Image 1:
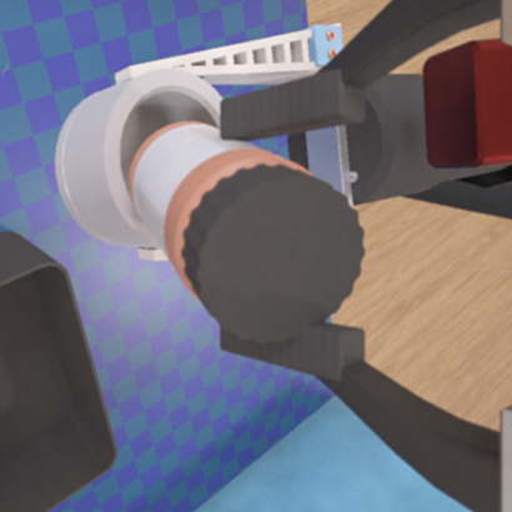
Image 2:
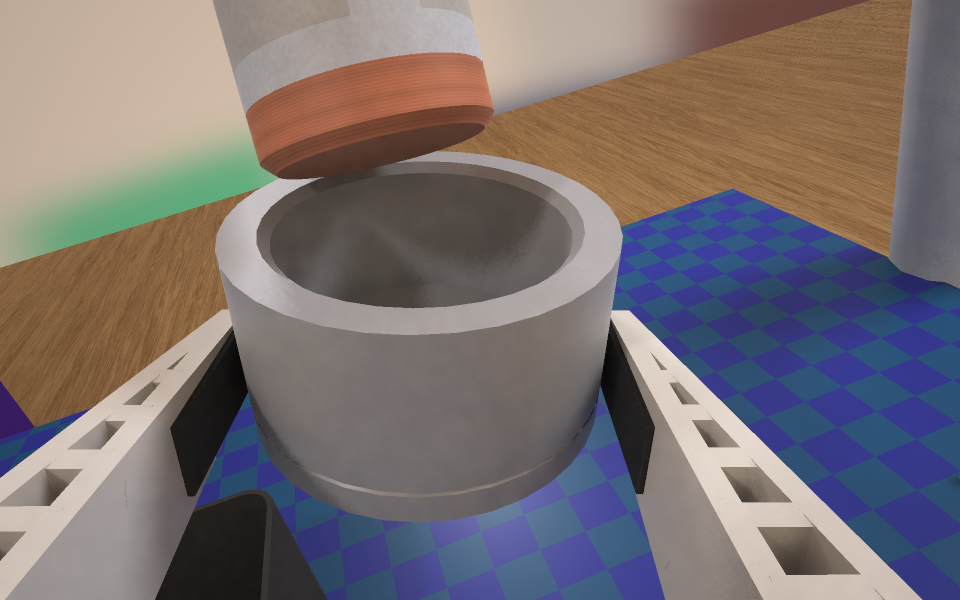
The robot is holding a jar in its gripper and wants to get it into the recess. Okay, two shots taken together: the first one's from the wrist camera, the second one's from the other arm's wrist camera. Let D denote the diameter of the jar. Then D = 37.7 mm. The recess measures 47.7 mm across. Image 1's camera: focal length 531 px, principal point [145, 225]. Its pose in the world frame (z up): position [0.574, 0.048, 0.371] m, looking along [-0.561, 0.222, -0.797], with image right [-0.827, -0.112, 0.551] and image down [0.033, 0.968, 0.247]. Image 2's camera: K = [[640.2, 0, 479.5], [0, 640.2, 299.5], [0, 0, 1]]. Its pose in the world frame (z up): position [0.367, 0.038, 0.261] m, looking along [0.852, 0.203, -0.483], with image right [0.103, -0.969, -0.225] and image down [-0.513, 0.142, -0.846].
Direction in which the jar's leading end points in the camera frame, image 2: [0.24, 0.96, 0.12]
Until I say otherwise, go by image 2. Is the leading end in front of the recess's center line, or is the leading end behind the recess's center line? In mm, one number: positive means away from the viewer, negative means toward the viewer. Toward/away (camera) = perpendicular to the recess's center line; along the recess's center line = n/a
7
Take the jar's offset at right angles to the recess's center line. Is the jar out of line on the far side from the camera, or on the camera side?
On the far side from the camera, 7 mm.
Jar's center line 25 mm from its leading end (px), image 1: [207, 198]
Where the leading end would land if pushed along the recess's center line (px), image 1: [168, 180]
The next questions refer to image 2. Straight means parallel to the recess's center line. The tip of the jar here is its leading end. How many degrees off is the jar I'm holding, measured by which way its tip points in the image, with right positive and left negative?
12°
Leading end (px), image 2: [383, 153]
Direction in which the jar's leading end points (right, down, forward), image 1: [-0.20, -0.31, 0.93]
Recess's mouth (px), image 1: [180, 159]
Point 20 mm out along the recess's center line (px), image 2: [419, 91]
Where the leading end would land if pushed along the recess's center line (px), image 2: [386, 201]
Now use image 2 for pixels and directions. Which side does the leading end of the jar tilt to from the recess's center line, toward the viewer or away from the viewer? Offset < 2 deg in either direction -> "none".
Toward
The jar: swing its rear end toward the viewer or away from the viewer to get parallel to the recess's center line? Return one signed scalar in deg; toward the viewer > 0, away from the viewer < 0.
27
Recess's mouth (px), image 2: [423, 219]
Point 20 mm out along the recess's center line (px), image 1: [221, 153]
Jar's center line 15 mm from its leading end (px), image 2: [358, 58]
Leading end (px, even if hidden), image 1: [184, 178]
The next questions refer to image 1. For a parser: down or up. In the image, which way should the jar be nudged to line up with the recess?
up
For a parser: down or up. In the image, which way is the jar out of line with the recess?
down
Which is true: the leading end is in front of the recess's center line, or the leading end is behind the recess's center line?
In front
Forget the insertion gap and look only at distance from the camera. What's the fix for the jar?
Move it away from the camera.
